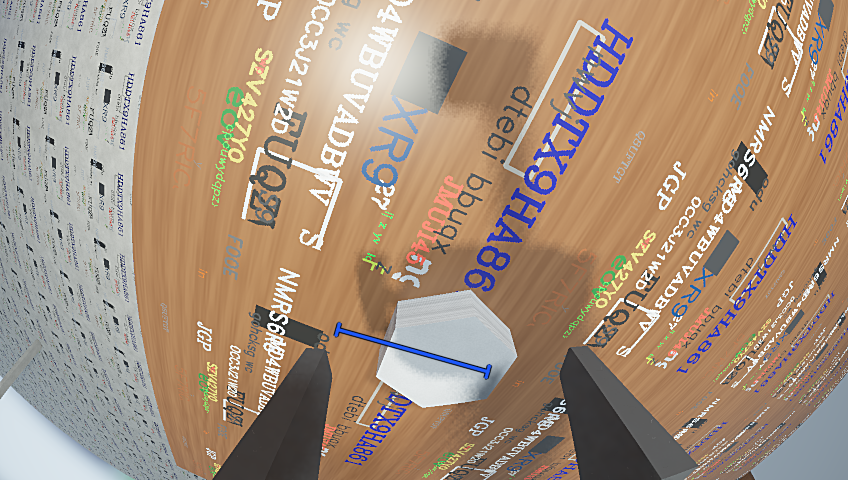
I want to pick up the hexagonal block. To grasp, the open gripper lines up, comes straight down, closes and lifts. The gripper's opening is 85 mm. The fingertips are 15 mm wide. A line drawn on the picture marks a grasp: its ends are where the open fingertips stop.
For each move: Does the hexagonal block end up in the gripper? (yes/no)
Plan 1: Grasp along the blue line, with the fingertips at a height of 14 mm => no
